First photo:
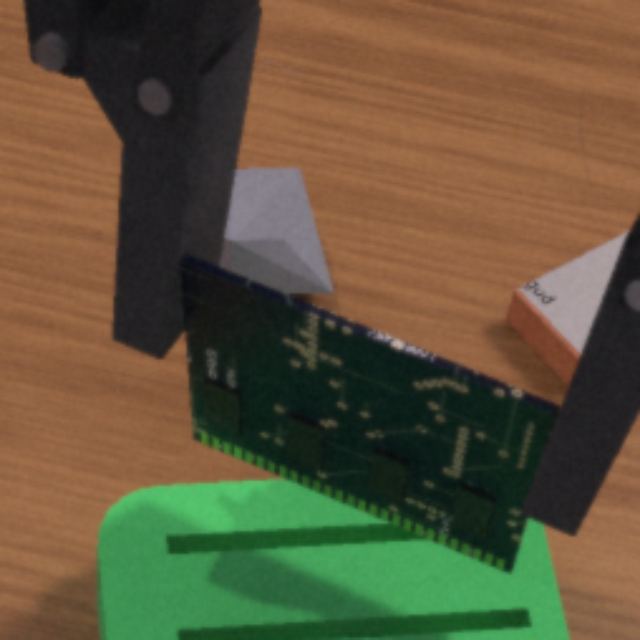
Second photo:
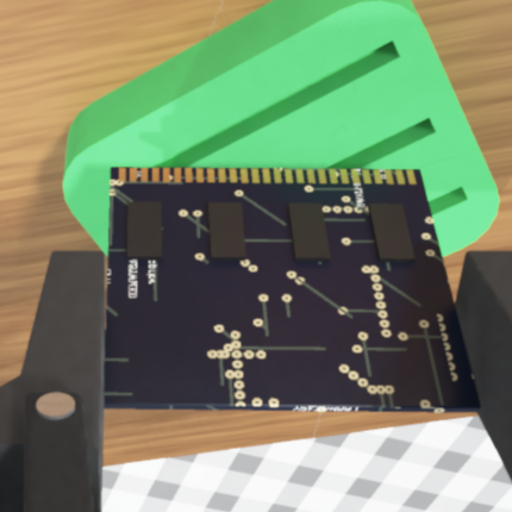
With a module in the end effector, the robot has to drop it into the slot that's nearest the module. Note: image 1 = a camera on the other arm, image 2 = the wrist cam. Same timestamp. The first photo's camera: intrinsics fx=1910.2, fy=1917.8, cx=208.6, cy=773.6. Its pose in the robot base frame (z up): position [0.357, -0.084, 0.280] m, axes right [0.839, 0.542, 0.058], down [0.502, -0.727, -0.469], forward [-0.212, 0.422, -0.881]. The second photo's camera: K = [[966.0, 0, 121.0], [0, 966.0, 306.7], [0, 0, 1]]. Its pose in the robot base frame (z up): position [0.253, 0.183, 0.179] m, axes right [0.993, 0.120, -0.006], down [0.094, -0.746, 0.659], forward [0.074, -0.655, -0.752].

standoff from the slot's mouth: 12.7 mm
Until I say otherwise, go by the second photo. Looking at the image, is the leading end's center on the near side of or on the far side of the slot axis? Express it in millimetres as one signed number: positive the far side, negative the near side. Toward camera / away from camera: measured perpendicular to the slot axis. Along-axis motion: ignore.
2.4
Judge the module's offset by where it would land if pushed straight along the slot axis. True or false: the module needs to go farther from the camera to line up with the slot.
False
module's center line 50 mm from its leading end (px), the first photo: [366, 335]
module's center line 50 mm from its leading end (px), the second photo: [290, 402]
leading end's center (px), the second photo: [264, 170]
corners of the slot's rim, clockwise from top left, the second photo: [116, 184], [392, 40], [400, 56], [127, 197]
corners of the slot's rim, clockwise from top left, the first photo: [166, 535], [507, 516], [511, 534], [168, 554]
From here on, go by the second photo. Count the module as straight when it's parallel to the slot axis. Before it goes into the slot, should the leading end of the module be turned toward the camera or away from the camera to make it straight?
away
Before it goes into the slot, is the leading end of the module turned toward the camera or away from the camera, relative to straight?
toward
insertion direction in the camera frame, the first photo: [-0.06, 0.47, 0.88]
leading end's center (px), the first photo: [351, 502]
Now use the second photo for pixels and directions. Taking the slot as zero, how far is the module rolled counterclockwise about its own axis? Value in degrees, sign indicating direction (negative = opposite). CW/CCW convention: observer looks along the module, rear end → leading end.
-32
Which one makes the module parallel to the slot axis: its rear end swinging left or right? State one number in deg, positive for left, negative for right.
-3
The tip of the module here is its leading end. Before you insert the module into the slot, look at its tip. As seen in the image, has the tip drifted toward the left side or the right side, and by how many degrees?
The right side, 3 degrees
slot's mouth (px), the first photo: [340, 535]
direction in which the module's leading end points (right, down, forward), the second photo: [0.01, -0.79, 0.62]
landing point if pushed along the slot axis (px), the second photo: [257, 133]
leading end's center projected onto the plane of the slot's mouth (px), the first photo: [342, 547]
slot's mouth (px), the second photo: [251, 123]
